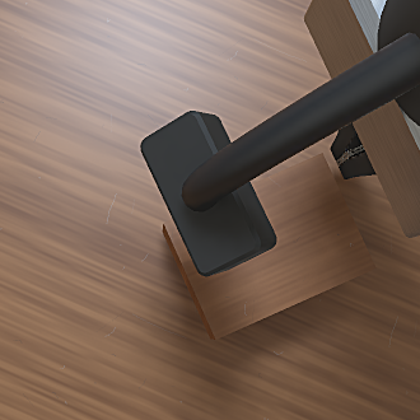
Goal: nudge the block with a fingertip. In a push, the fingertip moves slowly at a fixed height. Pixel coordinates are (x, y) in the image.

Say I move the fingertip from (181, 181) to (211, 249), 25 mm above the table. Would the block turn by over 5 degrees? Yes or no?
Yes
